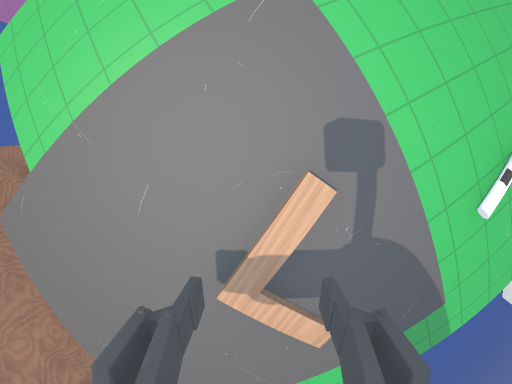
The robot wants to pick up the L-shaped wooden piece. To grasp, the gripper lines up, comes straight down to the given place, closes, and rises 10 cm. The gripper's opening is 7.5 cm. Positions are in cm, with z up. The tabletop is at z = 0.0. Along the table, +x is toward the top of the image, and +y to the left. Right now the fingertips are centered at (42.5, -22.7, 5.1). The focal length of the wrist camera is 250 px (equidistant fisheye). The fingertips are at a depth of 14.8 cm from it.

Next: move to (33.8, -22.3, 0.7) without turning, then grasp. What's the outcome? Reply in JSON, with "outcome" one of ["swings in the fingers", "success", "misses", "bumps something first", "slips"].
{"outcome": "bumps something first"}

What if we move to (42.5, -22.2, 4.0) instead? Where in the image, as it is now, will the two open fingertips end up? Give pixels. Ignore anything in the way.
(200, 283) and (310, 284)

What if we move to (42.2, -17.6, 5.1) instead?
(134, 288) and (240, 298)

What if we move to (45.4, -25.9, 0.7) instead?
(255, 229) and (351, 228)

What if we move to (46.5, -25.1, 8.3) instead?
(233, 263) and (388, 258)

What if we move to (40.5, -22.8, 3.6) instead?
(212, 304) and (314, 304)

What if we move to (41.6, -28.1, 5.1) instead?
(288, 305) and (391, 297)

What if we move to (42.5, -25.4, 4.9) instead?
(245, 292) and (358, 288)

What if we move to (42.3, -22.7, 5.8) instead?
(201, 301) and (322, 302)
